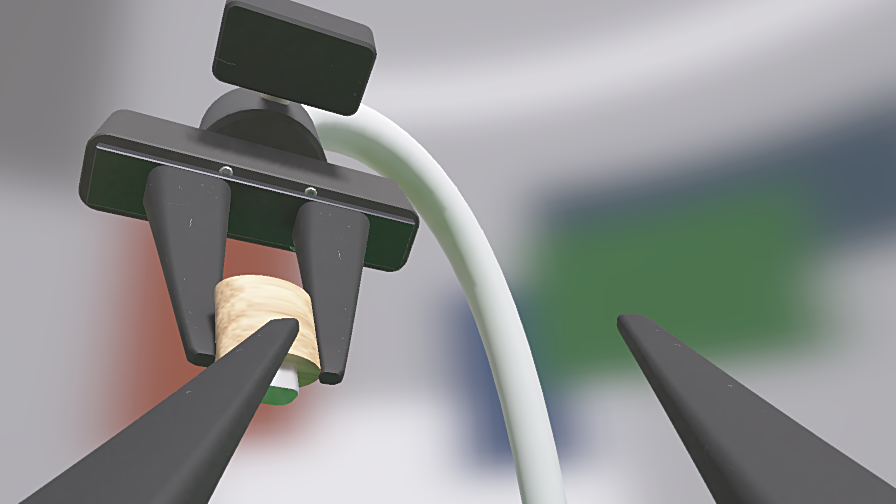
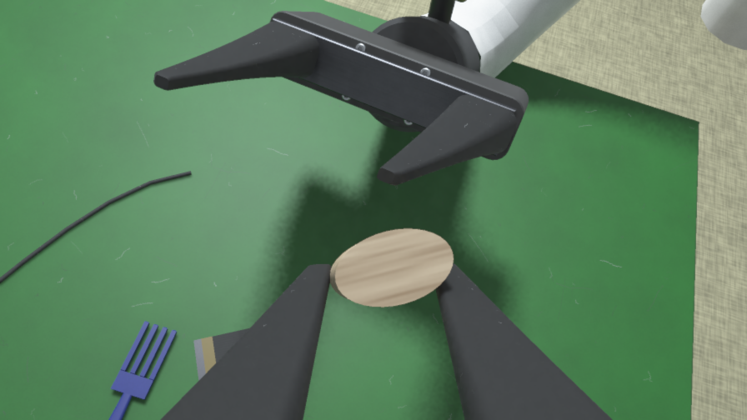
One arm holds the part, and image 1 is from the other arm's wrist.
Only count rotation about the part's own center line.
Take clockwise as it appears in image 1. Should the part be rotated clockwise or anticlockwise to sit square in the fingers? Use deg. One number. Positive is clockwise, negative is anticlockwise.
-13
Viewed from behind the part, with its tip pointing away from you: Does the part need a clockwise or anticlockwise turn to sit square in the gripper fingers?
clockwise
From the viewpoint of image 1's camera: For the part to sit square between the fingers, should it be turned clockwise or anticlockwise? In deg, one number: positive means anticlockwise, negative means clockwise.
13
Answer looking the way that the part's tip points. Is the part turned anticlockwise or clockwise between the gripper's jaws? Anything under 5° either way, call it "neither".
anticlockwise
